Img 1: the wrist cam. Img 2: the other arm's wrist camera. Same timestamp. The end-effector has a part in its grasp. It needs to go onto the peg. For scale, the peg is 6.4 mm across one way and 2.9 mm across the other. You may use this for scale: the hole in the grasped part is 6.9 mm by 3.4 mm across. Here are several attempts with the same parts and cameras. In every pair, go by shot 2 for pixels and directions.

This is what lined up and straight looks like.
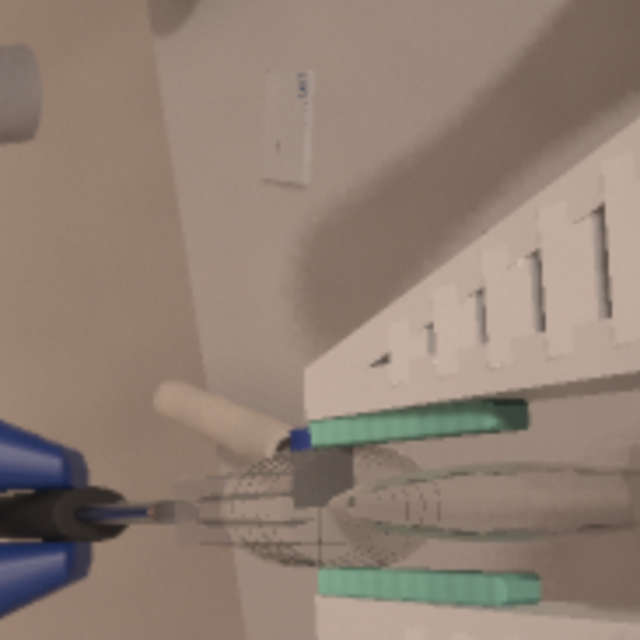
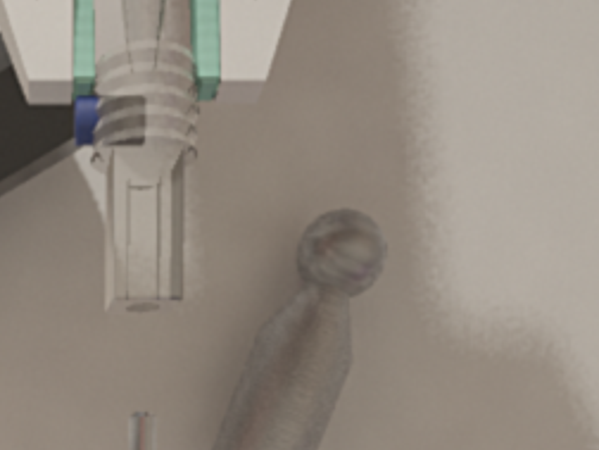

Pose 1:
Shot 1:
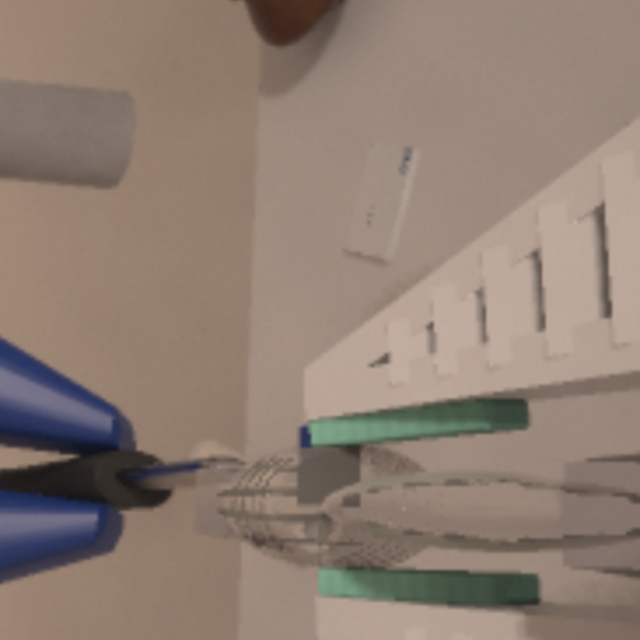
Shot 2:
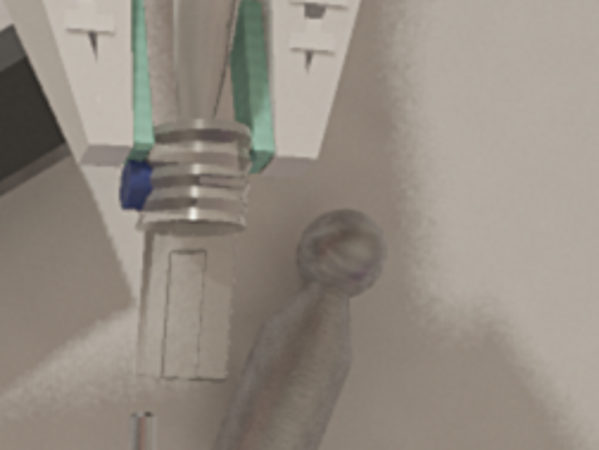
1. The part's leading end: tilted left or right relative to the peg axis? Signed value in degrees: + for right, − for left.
-3.7
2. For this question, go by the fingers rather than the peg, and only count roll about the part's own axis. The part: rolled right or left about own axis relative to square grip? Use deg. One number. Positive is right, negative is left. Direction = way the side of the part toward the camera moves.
-3.7

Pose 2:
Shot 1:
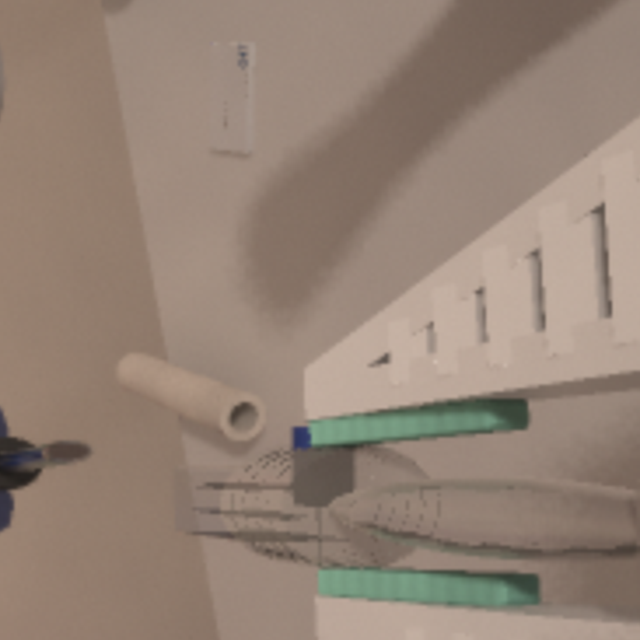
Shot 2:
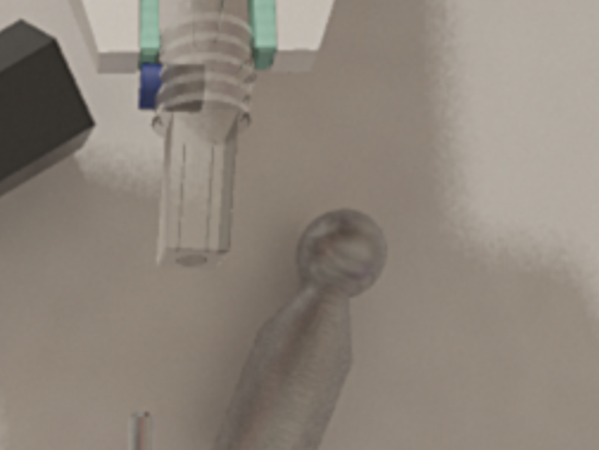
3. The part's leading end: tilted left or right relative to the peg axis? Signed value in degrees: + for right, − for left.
-3.3
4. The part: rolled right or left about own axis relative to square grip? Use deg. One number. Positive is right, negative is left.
0.0

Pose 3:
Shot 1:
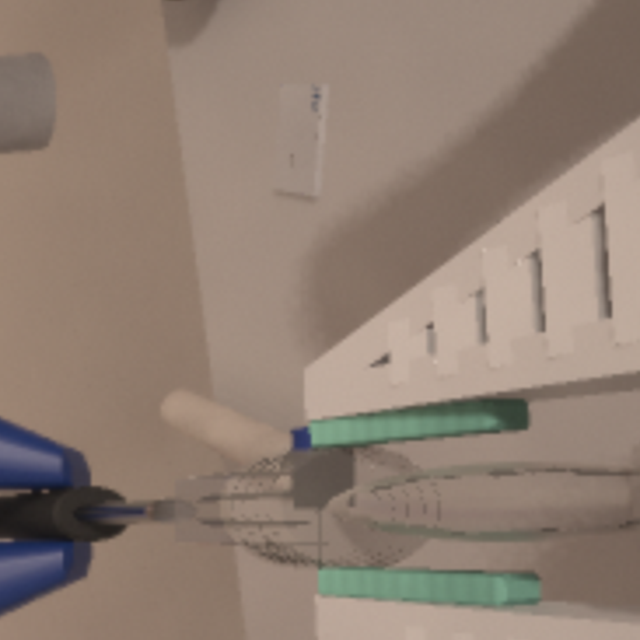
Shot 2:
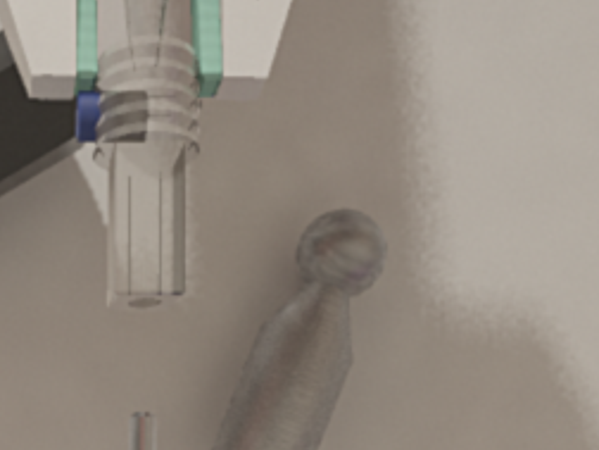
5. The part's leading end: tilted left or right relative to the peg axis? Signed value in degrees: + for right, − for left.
-0.1
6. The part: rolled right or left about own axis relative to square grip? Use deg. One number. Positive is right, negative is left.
-1.5

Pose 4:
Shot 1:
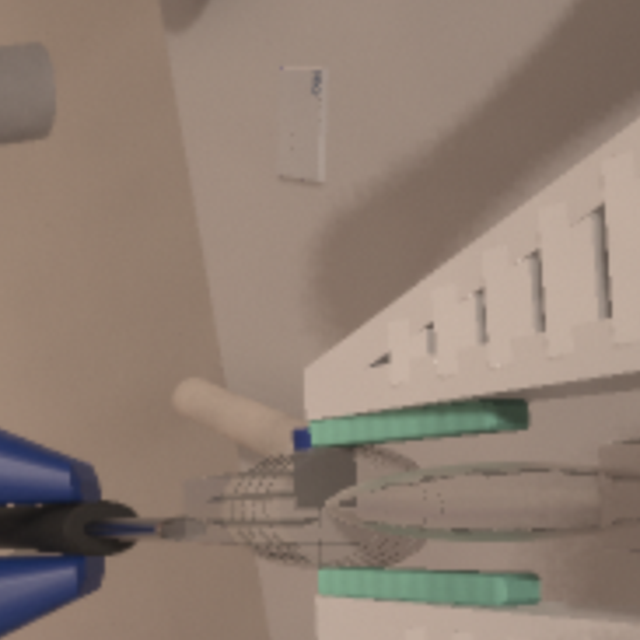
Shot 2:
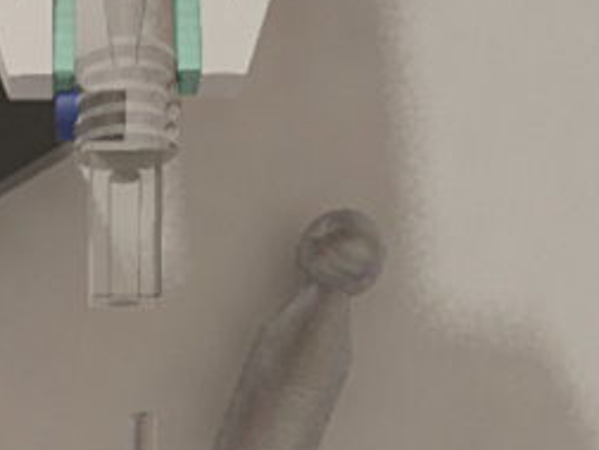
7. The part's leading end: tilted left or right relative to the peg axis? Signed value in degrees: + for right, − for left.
-0.1
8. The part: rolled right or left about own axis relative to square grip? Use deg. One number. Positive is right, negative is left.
-1.2

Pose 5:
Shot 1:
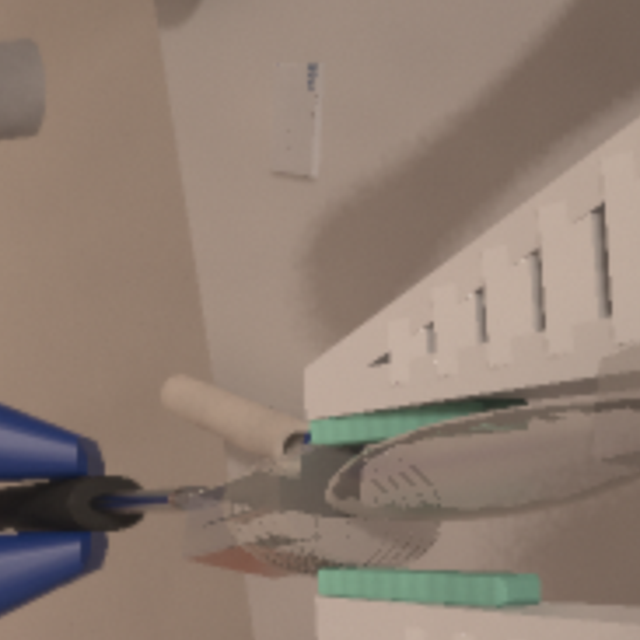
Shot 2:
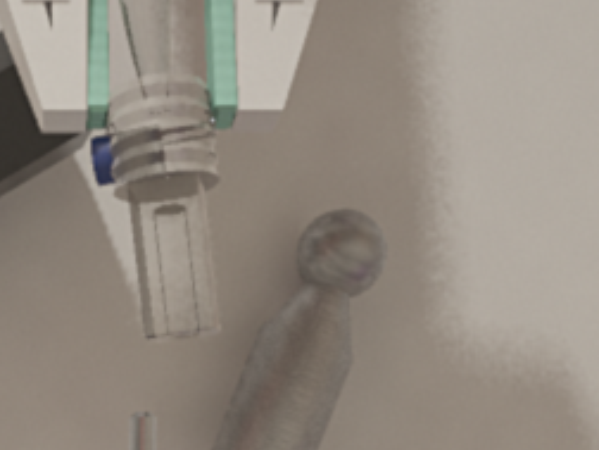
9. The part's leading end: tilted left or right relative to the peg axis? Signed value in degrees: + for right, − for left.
+6.9
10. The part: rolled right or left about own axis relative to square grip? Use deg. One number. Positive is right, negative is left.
-13.7
